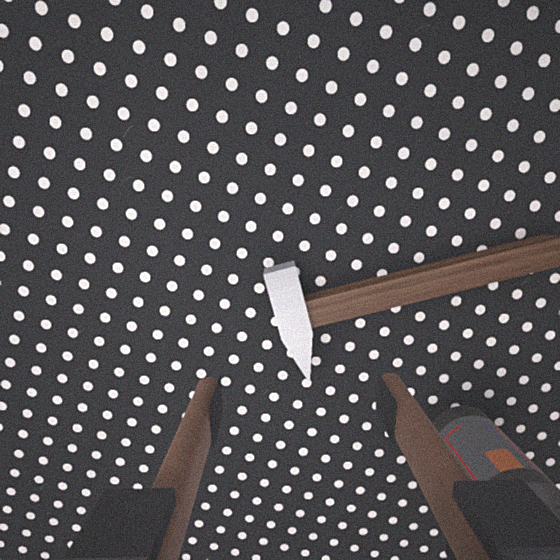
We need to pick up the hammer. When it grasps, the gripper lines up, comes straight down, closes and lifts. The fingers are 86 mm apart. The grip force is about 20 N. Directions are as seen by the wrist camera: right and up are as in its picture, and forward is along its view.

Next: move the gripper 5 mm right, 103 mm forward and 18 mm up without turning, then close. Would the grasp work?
Yes.

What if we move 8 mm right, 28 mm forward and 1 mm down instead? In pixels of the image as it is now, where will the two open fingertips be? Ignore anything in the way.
[242, 381] and [374, 378]

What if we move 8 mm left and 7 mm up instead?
[207, 381] and [361, 378]
